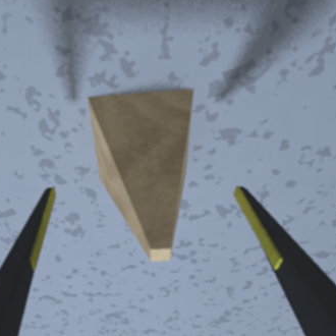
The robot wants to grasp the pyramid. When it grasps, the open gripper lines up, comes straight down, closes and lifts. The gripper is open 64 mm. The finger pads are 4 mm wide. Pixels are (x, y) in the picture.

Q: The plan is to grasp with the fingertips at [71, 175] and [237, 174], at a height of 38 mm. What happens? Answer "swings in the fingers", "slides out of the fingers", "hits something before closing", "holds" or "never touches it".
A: holds
